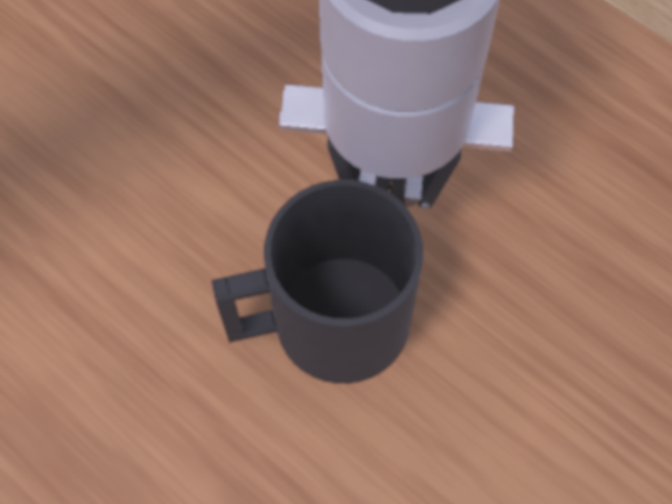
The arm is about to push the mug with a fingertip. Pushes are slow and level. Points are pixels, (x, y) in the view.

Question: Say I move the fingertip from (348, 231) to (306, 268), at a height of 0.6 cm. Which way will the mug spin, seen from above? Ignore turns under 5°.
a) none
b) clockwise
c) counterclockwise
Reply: c
